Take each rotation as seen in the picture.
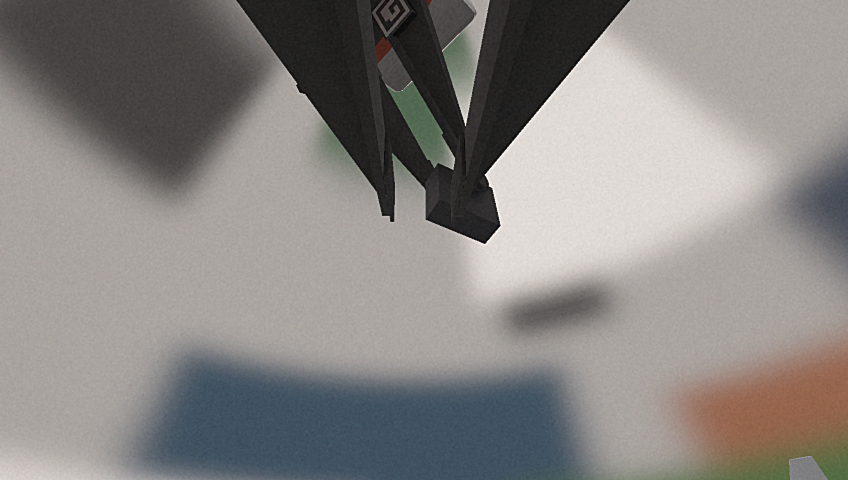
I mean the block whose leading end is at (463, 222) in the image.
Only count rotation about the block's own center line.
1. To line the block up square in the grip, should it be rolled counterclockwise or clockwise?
Clockwise
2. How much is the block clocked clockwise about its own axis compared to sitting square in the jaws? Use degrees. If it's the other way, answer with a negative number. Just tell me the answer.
-17
